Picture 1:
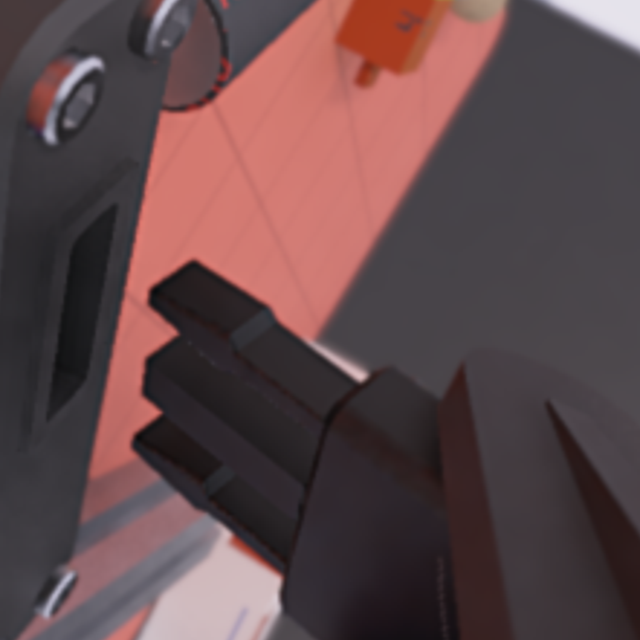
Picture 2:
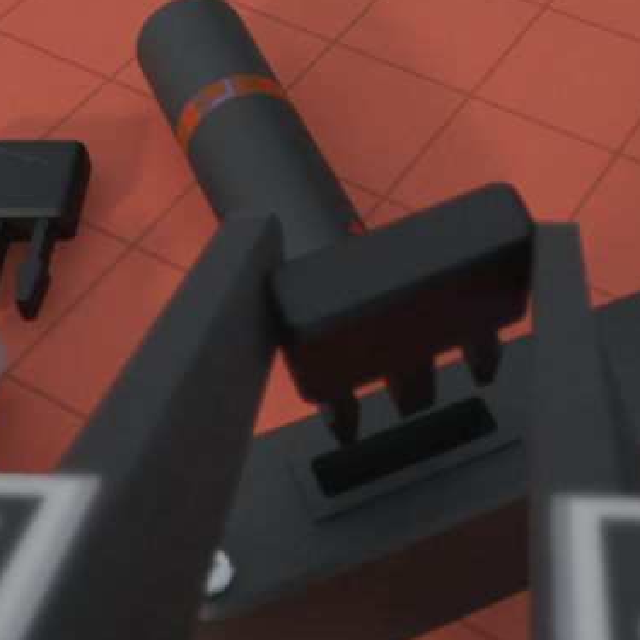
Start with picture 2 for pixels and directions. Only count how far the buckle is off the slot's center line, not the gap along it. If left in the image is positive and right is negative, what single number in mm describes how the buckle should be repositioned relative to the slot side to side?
+1.0 mm

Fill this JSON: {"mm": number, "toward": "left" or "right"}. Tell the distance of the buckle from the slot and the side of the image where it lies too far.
{"mm": 1.0, "toward": "right"}

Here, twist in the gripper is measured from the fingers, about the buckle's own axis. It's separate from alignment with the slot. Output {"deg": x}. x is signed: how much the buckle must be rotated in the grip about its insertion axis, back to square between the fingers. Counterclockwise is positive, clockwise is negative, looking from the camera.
{"deg": -27.5}

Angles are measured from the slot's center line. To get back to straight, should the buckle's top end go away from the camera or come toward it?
Away

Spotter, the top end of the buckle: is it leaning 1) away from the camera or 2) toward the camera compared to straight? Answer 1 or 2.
2

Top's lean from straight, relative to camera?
12.3° toward the camera.

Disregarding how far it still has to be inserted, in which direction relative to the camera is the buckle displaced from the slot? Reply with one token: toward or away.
away

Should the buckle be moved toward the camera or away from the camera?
toward the camera
